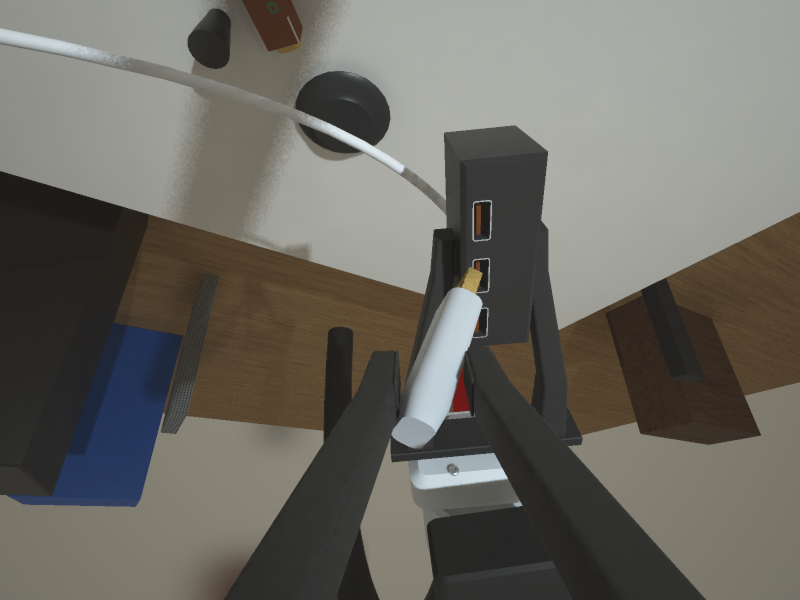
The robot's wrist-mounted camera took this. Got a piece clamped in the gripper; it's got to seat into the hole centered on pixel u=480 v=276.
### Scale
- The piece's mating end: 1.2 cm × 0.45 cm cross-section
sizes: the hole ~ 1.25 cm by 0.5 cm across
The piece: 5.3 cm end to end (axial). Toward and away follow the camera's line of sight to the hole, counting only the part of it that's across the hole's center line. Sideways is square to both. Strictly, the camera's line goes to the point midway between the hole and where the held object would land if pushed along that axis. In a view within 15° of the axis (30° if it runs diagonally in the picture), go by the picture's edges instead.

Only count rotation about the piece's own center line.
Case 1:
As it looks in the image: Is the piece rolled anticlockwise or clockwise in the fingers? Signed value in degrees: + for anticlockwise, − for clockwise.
-23
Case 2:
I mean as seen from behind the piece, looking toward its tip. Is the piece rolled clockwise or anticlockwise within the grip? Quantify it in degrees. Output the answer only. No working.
clockwise, 23°
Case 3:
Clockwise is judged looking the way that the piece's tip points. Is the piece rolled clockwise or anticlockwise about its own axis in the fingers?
clockwise
